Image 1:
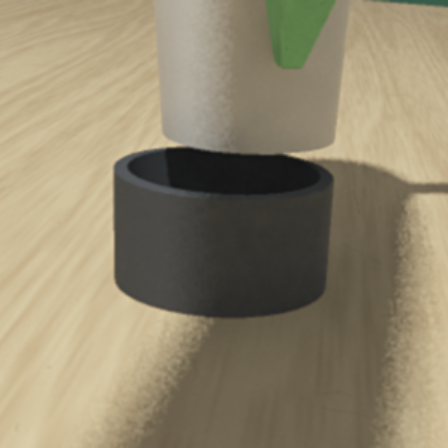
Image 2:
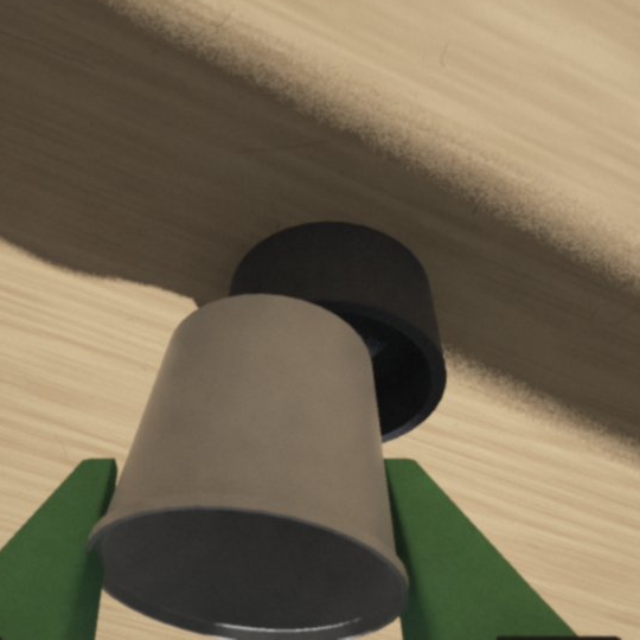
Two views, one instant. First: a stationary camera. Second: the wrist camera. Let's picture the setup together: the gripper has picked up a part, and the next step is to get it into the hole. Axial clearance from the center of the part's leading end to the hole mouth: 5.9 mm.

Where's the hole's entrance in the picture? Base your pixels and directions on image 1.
x=225, y=169

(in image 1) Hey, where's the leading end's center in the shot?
x=249, y=134

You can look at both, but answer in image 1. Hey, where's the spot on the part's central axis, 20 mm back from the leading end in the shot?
x=251, y=59

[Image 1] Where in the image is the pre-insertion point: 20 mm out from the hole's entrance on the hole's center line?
x=227, y=91

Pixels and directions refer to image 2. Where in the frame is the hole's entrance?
x=327, y=385

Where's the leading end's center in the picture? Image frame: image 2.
x=267, y=369

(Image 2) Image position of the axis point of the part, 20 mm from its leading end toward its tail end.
x=259, y=443

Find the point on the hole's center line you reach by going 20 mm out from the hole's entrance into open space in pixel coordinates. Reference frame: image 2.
x=327, y=454

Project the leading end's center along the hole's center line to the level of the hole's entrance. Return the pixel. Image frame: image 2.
x=269, y=350

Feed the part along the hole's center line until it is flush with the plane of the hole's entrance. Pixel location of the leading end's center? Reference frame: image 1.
x=248, y=156

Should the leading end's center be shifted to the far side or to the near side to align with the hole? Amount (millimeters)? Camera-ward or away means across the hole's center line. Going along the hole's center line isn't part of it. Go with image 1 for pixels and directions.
17.3 mm to the near side

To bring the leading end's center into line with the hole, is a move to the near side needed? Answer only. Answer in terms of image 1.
Yes
